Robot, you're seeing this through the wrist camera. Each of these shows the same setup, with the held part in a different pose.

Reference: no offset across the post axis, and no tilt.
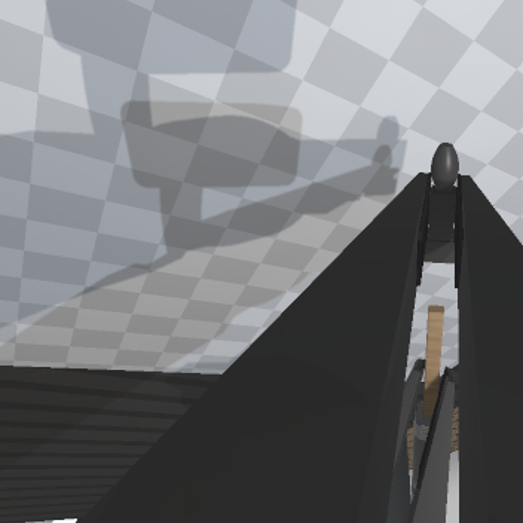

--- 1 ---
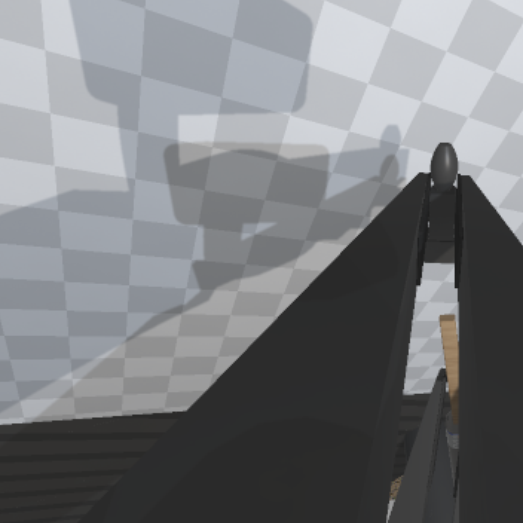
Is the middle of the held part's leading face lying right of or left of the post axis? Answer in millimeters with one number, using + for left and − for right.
-0.3
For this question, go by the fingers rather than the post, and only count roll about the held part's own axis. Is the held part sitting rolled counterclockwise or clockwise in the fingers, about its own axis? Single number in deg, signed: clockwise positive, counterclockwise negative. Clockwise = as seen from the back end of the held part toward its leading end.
0
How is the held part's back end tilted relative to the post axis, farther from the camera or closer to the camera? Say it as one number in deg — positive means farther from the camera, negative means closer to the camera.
-1
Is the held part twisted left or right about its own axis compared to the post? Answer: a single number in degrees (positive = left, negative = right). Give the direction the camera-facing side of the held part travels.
0
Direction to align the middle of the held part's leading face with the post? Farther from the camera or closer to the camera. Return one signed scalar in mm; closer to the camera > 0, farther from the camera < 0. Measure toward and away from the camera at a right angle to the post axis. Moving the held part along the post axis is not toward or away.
-1.3
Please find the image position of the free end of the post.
(447, 317)
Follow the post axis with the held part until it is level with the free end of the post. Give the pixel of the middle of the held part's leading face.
(448, 319)

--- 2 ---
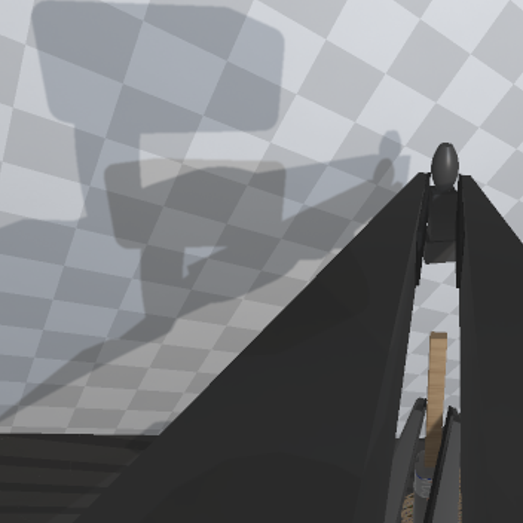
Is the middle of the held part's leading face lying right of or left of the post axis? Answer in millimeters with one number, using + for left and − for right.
1.1
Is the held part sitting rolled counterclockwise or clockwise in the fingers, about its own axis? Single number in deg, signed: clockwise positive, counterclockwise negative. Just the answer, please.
-14
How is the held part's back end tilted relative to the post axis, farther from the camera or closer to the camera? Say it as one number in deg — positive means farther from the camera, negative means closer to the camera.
-7
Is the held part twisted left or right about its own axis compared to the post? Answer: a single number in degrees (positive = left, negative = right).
-12
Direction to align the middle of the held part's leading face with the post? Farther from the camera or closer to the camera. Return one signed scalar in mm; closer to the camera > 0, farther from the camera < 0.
10.2
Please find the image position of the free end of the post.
(438, 335)
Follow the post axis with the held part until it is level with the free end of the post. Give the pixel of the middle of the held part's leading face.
(436, 315)

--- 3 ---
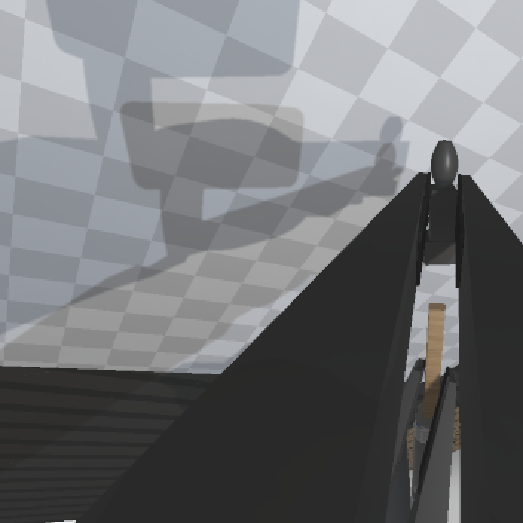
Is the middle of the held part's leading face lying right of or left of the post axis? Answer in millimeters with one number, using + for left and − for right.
-0.1
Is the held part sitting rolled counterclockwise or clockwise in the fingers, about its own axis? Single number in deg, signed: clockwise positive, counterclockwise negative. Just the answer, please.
-9
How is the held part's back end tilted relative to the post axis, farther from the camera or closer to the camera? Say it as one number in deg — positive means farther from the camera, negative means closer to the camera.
7
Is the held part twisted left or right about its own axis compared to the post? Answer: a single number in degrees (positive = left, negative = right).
-9
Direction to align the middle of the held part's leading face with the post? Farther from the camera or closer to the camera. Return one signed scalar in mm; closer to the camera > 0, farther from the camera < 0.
1.2
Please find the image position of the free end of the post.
(437, 306)
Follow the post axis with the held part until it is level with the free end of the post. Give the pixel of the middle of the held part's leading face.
(437, 304)

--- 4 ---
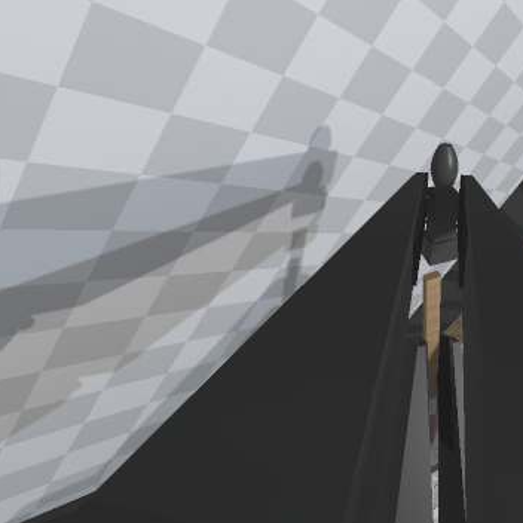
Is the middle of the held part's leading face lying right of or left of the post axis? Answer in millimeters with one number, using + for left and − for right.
-2.7
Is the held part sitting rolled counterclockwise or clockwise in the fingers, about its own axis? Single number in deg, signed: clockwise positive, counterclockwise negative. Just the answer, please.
-26
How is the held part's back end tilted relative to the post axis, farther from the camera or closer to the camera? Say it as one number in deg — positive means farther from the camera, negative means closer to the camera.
1
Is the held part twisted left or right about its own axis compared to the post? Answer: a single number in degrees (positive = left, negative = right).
1
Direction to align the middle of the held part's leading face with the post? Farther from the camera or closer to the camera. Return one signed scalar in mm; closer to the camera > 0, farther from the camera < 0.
1.2
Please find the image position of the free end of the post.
(432, 275)
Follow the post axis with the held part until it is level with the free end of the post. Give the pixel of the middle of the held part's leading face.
(439, 273)

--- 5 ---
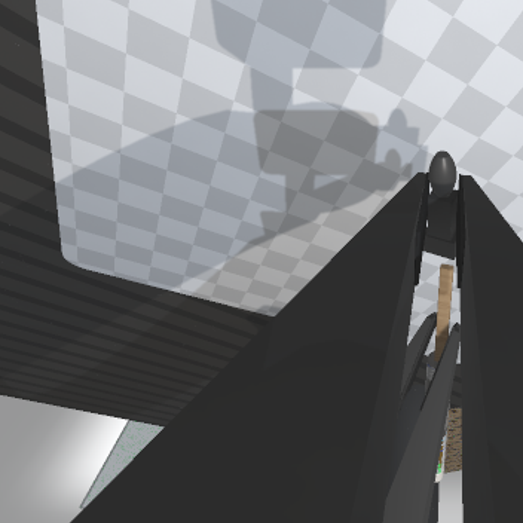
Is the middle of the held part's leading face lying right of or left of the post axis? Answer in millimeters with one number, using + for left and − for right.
2.1
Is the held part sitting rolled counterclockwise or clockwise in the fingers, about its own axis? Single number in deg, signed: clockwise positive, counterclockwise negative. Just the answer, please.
19
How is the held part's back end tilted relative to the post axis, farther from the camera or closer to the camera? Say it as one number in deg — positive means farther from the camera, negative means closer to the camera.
-14
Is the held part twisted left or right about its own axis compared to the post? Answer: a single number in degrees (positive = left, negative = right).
8
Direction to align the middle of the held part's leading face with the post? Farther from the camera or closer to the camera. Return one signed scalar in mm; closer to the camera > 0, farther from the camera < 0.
-23.1
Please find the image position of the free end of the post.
(447, 266)
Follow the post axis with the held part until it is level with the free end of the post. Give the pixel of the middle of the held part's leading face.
(439, 303)
